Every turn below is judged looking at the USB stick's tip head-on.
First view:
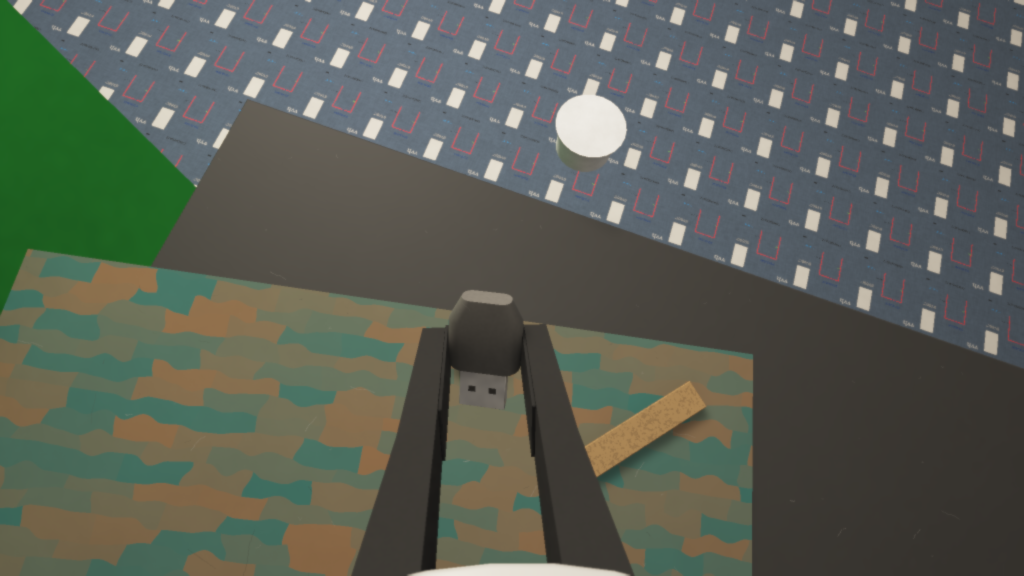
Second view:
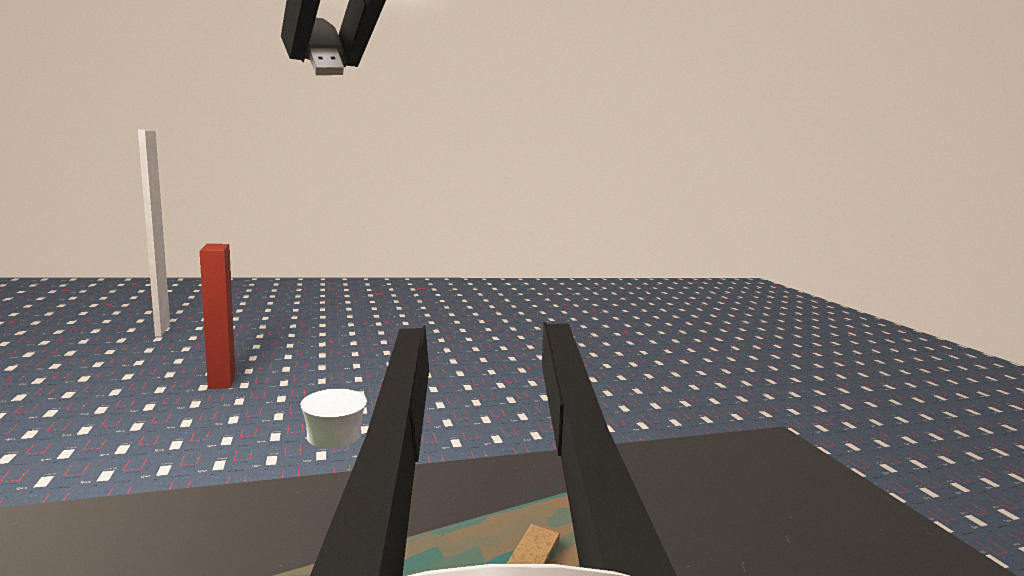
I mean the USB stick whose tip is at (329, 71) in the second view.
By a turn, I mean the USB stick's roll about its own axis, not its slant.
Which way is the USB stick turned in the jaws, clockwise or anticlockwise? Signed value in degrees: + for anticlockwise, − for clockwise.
11.4
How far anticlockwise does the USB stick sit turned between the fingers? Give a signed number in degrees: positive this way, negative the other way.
11.4
